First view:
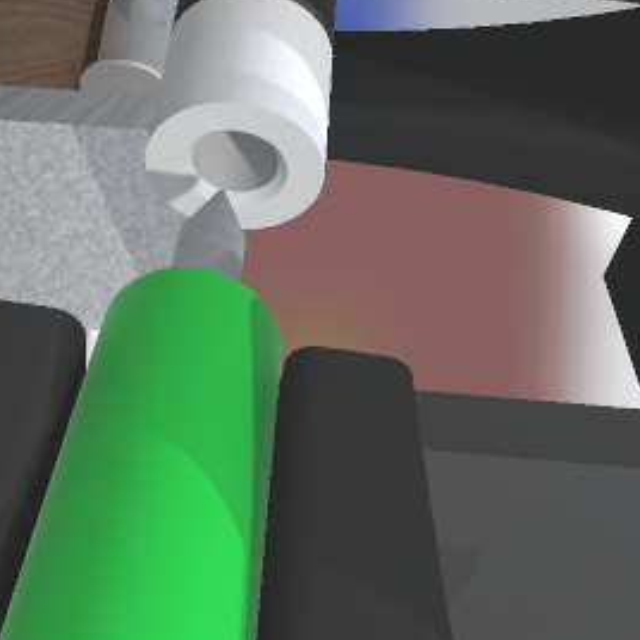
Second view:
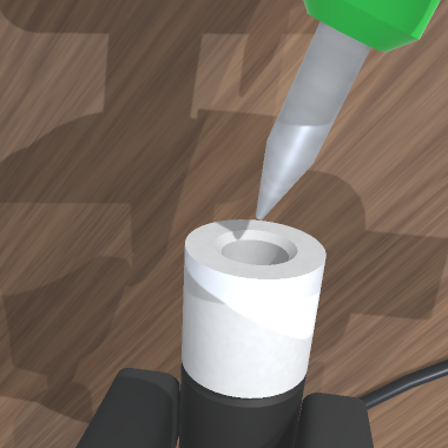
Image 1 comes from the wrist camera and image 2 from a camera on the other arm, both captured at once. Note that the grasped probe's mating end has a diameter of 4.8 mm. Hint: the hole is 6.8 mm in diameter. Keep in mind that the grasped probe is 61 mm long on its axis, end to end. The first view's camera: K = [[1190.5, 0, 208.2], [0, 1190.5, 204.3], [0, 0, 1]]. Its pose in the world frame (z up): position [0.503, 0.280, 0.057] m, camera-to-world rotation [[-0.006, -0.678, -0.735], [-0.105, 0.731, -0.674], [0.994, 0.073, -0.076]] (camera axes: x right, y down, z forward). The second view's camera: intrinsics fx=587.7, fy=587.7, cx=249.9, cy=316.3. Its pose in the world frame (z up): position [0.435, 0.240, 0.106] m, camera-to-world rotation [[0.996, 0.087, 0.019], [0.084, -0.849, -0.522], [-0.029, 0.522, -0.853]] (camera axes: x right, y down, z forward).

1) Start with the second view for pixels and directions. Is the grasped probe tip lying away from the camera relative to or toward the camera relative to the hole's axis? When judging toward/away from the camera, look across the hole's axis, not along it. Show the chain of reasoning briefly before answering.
The second view: tip at x=258, y=218, hole at x=255, y=246
The first view: tip at x=221, y=193, hole at x=234, y=169
Let g be the gap along the axis, d the offset away from the second view's camera, and s the offset to the right in the second view
s ≈ 0.0 mm
In the second view it looks 2.8 mm out along the axis: 0.91 g + 0.41 d = 2.8
In the first view it looks -0.7 mm across the axis (right is positive): -1.0 d - 0.07 s = -0.7
Solving: g = 2.8 mm, d = 0.7 mm
So: away

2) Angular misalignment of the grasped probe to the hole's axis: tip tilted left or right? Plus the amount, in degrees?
left, 19°
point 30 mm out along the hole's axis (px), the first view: x=185, y=517
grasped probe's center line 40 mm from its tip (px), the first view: x=140, y=589
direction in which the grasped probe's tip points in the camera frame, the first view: [0.10, -0.47, 0.87]
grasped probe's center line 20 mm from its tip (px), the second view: x=358, y=8
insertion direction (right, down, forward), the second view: [-0.08, 0.85, 0.51]
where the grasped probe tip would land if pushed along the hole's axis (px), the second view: x=256, y=243
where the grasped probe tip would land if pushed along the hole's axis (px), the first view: x=225, y=168
